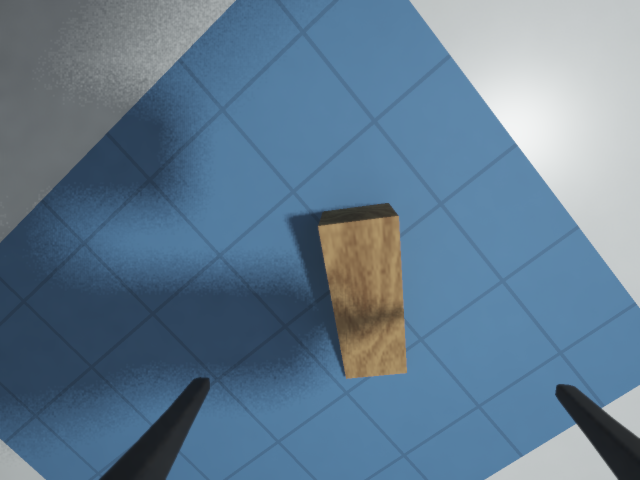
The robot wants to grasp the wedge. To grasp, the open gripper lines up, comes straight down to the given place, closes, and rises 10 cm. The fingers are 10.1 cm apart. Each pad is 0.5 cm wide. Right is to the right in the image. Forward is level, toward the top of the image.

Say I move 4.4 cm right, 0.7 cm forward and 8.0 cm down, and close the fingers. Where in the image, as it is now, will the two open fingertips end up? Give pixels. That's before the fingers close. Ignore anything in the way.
(350, 278) and (567, 278)

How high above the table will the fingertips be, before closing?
1.5 cm

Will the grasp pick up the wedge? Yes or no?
No

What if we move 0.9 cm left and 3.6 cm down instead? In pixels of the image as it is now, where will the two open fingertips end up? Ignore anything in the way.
(216, 329) and (481, 333)

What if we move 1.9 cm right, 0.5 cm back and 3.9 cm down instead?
(289, 340) and (552, 343)

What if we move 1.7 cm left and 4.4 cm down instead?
(204, 320) and (454, 322)
